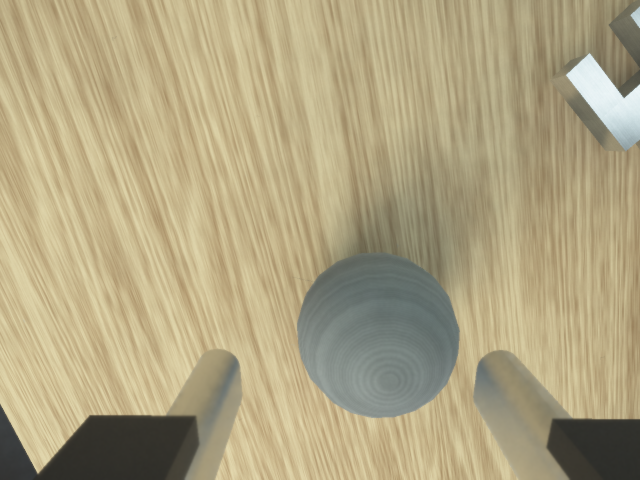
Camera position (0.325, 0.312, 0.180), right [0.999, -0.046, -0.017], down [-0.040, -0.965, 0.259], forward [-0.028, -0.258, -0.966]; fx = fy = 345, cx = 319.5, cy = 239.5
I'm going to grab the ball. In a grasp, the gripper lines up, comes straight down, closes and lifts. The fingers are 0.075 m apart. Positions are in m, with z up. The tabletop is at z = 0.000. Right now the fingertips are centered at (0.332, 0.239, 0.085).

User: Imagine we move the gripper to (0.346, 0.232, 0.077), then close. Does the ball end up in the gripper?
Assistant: No.
